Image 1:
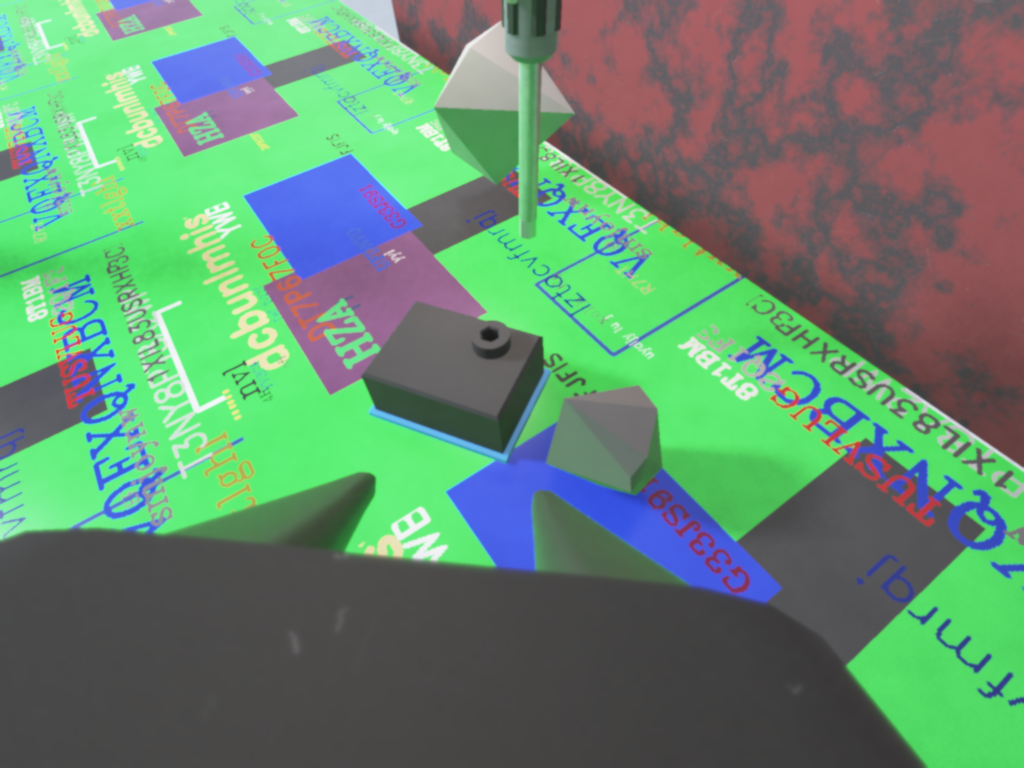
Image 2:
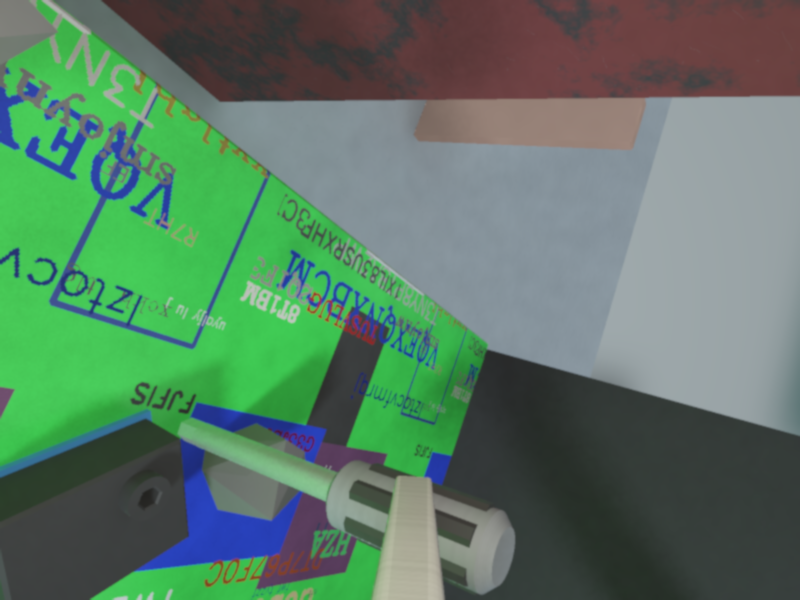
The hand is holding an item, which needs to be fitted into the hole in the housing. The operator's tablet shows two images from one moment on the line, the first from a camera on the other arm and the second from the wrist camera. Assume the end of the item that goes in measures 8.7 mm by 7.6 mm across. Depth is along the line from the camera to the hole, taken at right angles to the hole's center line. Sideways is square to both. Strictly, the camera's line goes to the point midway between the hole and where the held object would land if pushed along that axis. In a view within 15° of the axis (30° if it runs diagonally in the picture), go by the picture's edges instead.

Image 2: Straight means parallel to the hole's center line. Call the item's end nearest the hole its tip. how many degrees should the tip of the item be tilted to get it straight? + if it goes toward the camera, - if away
+4°
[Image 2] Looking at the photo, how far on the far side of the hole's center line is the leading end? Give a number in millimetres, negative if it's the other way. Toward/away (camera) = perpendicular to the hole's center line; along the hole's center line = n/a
-32.4
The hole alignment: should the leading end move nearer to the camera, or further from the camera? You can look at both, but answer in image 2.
Further
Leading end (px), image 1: (527, 235)
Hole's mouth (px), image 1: (490, 334)
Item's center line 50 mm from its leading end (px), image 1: (529, 131)
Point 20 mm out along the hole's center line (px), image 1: (486, 304)
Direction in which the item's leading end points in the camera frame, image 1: [0.01, 0.67, 0.74]
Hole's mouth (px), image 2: (150, 498)
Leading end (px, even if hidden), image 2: (187, 428)
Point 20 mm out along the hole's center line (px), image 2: (177, 518)
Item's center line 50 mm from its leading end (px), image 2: (277, 465)
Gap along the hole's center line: 27.6 mm
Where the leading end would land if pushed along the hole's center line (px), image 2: (147, 406)
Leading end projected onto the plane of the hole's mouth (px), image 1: (529, 278)
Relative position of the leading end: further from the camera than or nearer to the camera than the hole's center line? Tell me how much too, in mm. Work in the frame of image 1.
Further, 37.0 mm
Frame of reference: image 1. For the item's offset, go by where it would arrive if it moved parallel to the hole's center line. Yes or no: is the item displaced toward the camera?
No
